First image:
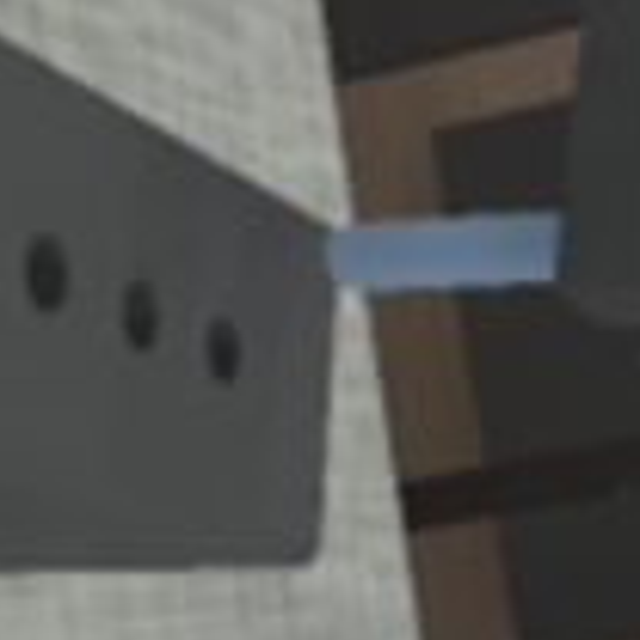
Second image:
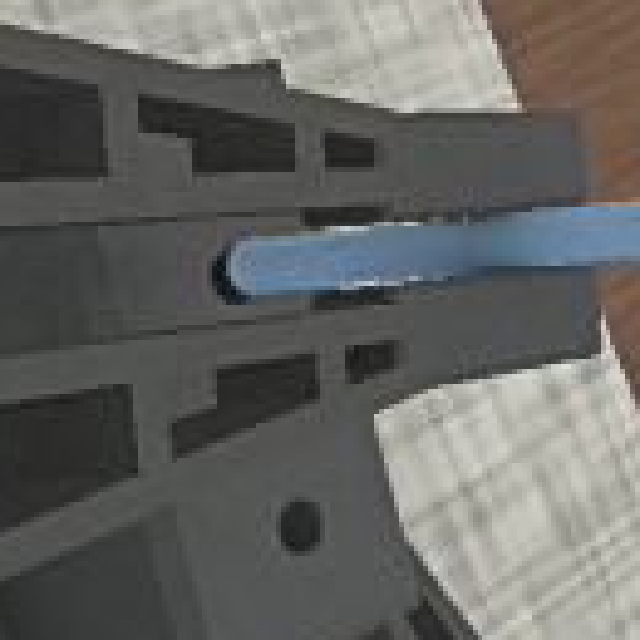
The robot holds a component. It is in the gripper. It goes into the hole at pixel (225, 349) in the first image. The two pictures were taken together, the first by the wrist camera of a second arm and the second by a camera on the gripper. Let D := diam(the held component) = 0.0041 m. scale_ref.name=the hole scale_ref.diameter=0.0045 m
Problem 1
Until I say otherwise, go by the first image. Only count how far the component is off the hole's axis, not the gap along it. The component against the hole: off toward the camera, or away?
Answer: away
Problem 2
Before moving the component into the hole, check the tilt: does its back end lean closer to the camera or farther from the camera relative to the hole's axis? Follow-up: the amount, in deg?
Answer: Closer, 5°
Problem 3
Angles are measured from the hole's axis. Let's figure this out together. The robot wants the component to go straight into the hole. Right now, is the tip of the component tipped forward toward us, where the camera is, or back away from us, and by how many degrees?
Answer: Back away from us, 5 degrees.
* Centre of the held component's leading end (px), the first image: [335, 259]
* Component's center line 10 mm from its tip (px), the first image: [477, 250]
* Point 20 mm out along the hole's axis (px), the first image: [523, 335]
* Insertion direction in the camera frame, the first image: [-0.95, 0.06, 0.30]
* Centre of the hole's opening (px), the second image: [235, 277]
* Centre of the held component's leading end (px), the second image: [242, 268]
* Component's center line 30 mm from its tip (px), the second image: [578, 234]
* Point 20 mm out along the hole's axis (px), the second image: [436, 236]
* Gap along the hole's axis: 7 mm
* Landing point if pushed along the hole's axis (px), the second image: [174, 281]
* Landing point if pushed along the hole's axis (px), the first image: [238, 264]
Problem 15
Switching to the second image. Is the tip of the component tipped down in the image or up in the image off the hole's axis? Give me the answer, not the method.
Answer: Up
